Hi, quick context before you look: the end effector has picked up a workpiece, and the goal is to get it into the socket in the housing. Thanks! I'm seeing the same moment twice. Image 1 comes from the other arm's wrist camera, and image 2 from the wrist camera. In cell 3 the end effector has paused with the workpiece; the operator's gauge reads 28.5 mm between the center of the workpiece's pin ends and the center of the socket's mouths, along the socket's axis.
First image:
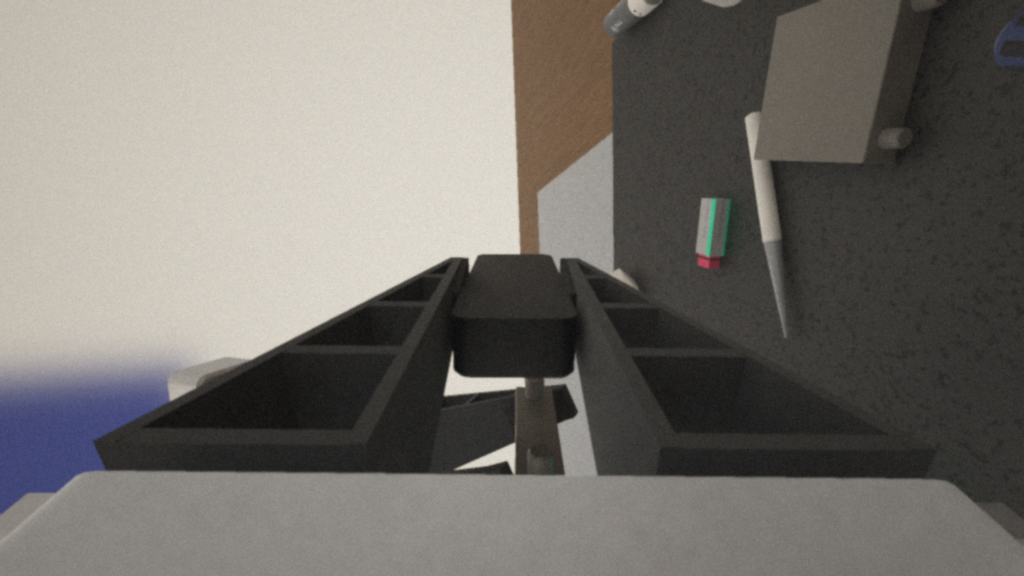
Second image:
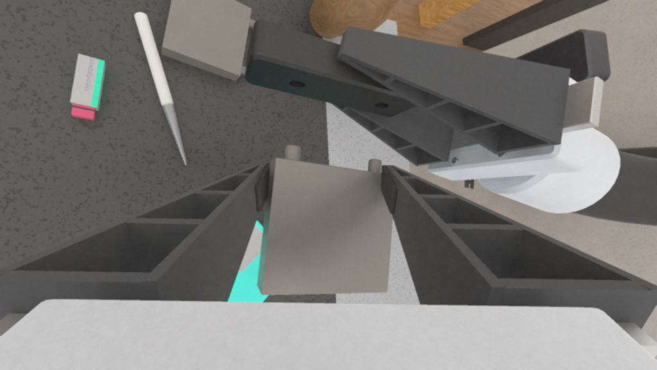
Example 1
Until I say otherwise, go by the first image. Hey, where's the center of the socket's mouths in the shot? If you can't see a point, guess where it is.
(515, 326)

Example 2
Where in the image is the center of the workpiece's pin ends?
(537, 409)

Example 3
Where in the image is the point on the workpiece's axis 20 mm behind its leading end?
(536, 460)

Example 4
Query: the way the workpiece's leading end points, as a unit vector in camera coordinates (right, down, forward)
[0.01, -0.97, -0.25]

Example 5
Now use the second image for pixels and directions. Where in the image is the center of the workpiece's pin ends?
(336, 153)

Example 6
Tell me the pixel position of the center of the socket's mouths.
(341, 95)

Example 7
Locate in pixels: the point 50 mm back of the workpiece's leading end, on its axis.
(327, 248)

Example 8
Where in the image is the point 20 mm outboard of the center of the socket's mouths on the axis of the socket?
(338, 133)

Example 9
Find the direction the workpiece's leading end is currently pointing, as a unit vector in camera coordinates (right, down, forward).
[0.09, -0.99, 0.08]

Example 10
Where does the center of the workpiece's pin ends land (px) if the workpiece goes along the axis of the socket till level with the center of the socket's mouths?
(341, 101)

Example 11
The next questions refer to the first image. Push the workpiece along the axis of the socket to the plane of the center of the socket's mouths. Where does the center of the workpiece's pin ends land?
(539, 330)

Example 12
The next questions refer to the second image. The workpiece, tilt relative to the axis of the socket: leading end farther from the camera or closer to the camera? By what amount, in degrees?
0°

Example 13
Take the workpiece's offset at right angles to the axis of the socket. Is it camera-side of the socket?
No.

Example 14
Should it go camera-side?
Yes.

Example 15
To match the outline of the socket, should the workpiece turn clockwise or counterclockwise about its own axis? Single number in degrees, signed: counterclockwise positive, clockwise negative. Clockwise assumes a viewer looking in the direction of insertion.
0

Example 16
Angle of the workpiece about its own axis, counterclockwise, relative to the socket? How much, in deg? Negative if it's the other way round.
0

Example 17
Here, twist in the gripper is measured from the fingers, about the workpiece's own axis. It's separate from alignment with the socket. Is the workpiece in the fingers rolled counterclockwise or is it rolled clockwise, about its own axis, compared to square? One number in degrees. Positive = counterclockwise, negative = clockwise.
-21
